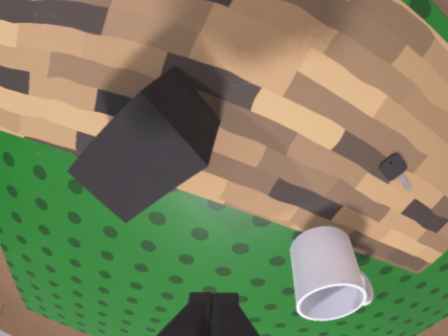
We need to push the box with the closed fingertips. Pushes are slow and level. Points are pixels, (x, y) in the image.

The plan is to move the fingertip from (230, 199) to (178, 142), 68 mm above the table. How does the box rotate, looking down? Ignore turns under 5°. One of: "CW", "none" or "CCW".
CCW
